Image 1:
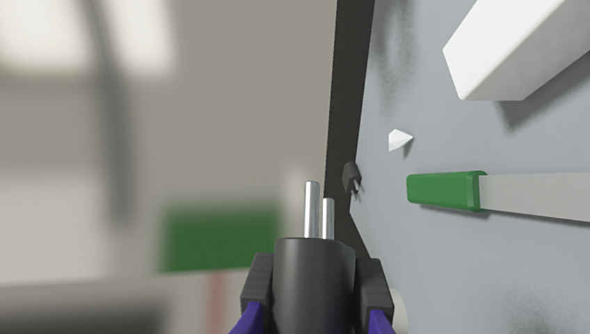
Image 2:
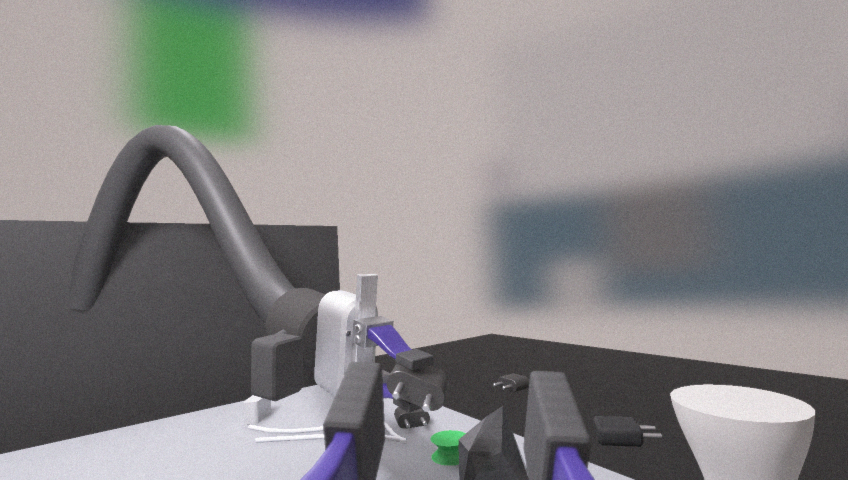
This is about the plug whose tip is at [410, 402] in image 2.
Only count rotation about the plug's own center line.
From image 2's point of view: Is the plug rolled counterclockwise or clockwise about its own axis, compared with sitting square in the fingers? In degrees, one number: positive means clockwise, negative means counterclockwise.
+15.2

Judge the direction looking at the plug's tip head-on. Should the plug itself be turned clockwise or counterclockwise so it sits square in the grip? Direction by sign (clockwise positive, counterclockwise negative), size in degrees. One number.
-15.2
